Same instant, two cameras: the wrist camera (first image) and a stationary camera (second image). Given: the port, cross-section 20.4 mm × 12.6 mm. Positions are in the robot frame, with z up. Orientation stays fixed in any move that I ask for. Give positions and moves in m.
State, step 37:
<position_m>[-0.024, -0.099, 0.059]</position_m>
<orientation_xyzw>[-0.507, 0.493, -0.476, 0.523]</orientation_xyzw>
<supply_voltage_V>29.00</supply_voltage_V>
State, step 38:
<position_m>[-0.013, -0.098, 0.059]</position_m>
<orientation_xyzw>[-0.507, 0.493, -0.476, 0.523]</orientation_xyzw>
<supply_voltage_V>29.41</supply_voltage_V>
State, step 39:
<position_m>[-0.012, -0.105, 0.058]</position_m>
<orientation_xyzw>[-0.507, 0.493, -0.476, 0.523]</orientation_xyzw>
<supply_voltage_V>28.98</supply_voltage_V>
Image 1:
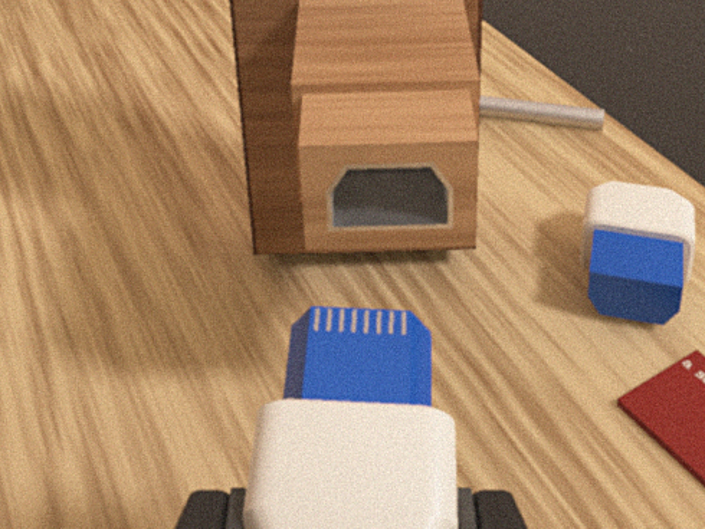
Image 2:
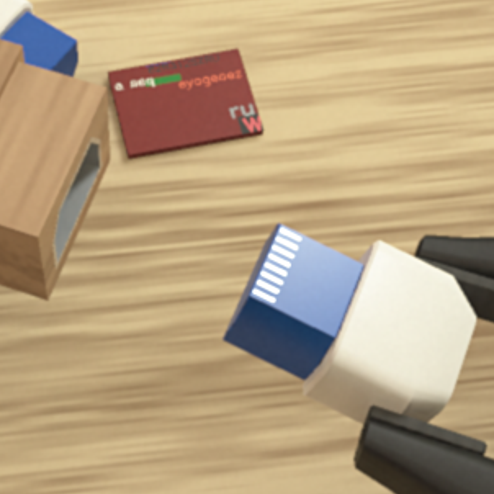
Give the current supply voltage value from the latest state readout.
28.98 V
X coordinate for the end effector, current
-0.012
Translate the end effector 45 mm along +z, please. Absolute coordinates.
[-0.012, -0.105, 0.103]
